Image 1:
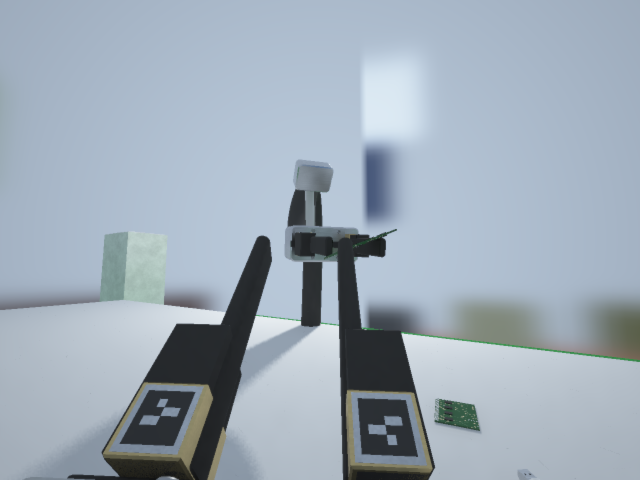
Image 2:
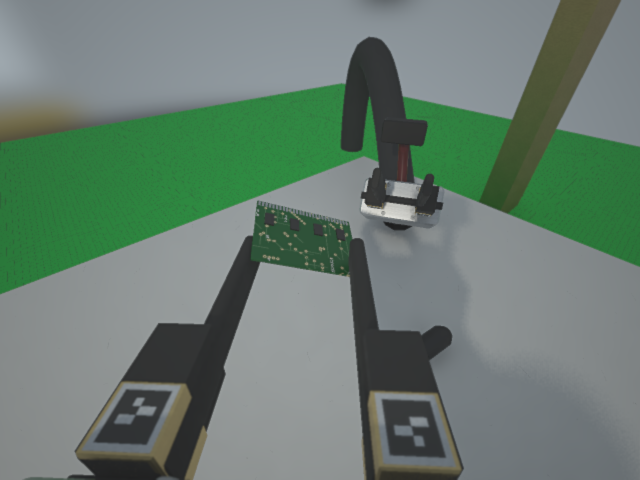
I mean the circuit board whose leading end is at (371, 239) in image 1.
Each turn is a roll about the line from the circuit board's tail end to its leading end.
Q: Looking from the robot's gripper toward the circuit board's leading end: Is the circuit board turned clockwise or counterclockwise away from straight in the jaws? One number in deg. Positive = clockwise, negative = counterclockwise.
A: 21
